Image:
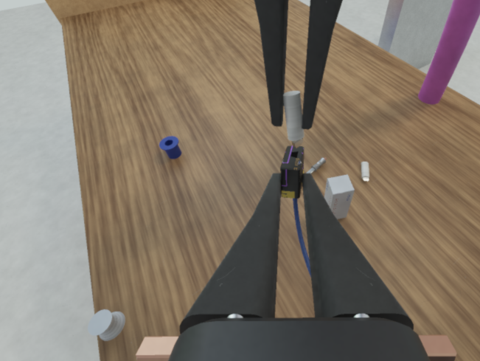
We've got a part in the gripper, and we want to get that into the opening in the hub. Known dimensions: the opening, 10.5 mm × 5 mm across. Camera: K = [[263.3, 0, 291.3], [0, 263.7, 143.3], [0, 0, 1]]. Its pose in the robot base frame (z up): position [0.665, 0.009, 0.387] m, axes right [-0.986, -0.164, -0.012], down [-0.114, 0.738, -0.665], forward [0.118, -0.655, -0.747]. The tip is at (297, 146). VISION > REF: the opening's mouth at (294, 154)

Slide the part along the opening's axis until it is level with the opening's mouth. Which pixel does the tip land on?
(297, 155)
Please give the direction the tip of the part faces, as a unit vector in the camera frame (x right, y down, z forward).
[0.11, 0.90, 0.42]
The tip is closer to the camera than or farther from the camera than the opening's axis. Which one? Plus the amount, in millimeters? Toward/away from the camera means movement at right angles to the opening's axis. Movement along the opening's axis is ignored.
closer, 1.3 mm
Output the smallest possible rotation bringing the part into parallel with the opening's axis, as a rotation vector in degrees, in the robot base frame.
[0, -6, -2]
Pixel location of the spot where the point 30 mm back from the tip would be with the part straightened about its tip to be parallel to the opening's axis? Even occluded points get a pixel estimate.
(297, 106)
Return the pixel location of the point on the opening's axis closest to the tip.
(294, 145)
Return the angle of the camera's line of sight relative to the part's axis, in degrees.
64.4 degrees
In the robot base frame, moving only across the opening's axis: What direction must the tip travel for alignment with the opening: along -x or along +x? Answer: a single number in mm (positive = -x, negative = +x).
-2.3
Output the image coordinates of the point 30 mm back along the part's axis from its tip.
(292, 106)
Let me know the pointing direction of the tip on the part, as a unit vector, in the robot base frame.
[-0.16, 0.37, -0.91]
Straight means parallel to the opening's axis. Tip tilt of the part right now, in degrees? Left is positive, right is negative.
-5.8°
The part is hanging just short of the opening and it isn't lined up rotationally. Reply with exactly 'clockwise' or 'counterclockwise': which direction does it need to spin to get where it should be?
counterclockwise
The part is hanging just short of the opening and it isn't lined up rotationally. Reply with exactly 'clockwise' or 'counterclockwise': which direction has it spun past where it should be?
clockwise
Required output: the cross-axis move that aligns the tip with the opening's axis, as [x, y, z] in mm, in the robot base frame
[2.3, -0.8, -0.5]
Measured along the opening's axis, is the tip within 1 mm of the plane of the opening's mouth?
no
